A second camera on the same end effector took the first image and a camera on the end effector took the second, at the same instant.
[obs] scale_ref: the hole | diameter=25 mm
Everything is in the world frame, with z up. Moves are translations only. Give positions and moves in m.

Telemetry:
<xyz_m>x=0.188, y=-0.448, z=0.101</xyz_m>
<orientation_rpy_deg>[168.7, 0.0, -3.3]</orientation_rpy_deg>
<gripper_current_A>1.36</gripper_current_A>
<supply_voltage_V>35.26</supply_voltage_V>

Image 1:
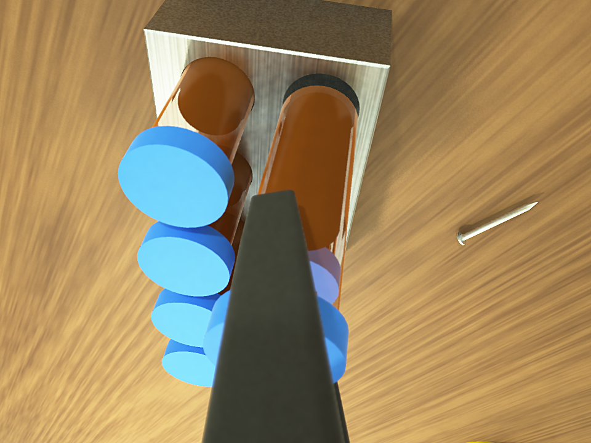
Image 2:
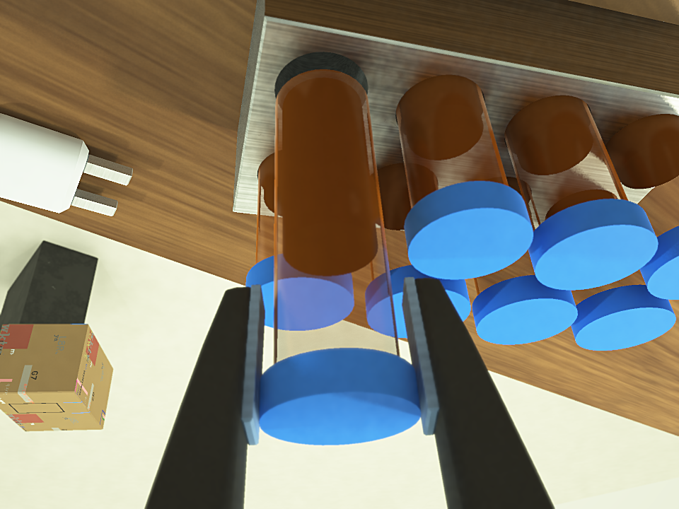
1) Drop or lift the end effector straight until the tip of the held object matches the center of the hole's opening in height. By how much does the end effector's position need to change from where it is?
x=0.000, y=0.000, z=-0.005
